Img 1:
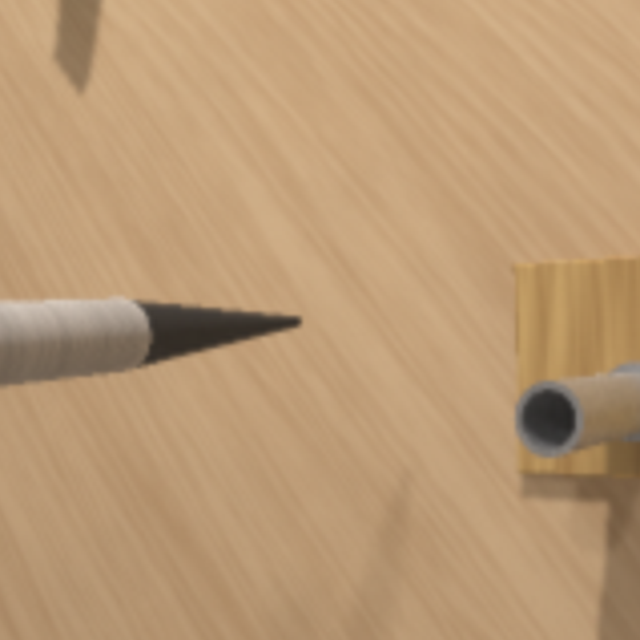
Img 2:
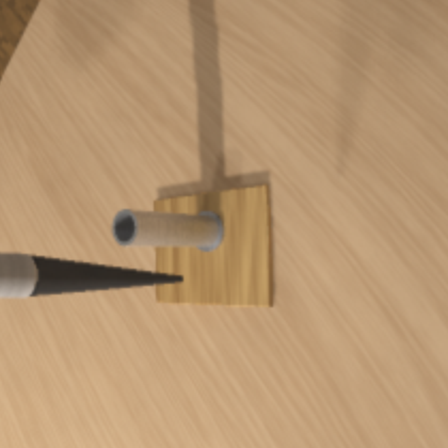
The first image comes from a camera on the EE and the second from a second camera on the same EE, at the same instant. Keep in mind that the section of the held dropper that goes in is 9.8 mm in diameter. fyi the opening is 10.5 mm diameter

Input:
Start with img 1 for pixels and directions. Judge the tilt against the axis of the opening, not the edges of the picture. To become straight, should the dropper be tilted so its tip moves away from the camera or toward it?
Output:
It should be tilted so its tip moves toward the camera.
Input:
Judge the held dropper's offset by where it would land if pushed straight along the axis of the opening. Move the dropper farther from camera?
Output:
No
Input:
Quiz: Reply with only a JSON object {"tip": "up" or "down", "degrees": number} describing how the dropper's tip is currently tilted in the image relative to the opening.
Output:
{"tip": "up", "degrees": 3}
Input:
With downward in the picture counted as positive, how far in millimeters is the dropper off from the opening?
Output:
-19.8 mm
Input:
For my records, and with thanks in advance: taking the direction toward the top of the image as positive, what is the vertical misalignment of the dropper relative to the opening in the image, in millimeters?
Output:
+19.8 mm
